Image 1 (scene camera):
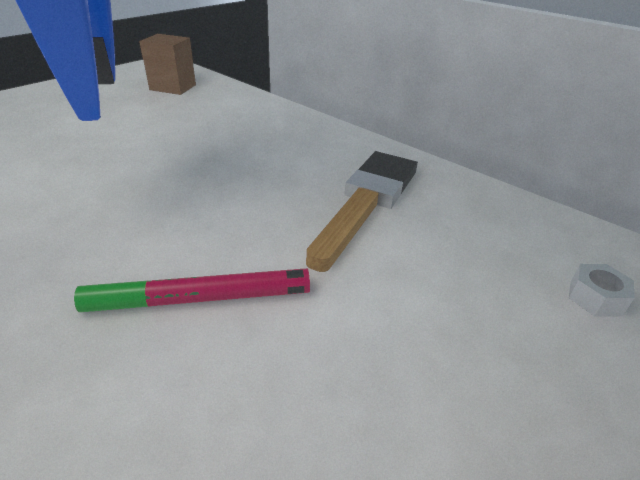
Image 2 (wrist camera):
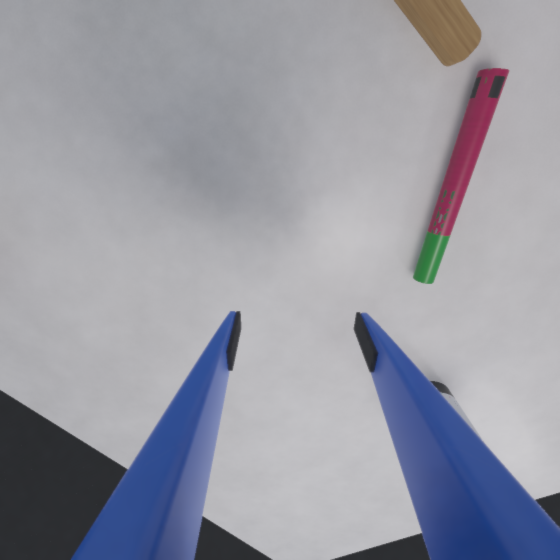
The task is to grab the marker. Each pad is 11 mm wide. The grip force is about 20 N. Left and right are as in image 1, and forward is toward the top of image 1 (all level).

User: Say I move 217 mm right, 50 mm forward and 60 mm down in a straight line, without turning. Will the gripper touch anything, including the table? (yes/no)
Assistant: no
